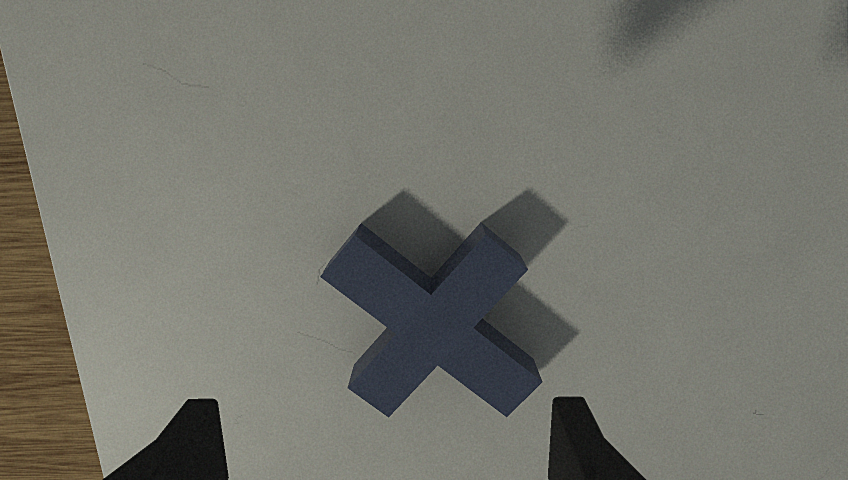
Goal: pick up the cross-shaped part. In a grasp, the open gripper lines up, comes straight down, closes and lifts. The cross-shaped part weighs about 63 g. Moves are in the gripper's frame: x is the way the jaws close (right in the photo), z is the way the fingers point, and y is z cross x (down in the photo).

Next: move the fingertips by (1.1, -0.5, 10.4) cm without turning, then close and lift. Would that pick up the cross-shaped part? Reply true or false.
false
